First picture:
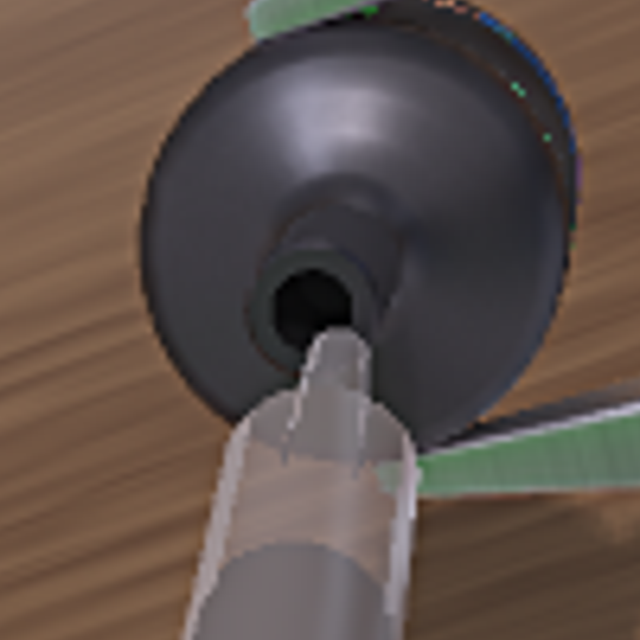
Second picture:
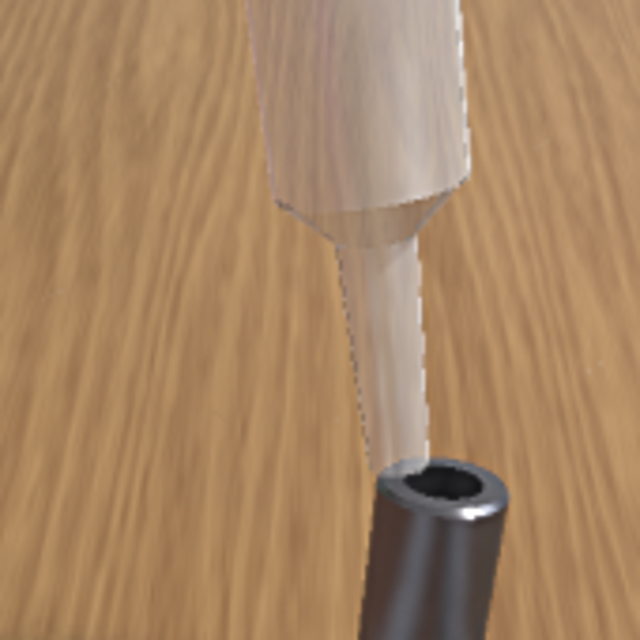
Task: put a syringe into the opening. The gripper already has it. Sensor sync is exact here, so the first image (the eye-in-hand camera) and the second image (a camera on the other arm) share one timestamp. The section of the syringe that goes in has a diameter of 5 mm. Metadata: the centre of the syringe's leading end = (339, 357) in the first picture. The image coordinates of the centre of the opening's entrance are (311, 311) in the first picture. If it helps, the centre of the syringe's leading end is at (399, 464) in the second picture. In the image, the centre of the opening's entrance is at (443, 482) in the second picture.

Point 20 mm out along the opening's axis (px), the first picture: (271, 376)
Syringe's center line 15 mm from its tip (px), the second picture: (374, 227)
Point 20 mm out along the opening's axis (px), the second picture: (489, 164)
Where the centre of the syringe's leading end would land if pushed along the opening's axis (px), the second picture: (396, 485)
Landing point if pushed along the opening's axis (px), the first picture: (341, 353)
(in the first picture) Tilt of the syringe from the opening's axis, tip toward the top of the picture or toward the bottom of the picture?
Up
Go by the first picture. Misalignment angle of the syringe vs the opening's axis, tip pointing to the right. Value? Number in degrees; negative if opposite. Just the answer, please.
-2.8
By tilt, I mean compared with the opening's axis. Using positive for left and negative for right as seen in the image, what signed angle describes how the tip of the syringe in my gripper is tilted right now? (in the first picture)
2.8°
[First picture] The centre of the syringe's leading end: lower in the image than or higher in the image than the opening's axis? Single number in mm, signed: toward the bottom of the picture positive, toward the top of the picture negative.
2.6
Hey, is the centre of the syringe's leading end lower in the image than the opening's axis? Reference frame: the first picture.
Yes
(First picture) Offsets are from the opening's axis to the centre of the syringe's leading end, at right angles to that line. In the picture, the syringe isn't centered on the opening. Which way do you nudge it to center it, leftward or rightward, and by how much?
Leftward, 2.1 mm
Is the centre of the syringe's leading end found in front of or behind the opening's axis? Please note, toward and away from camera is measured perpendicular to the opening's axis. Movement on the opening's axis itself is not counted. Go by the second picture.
In front
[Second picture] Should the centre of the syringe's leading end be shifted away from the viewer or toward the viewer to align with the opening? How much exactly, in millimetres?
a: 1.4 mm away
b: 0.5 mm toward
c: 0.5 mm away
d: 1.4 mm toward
a
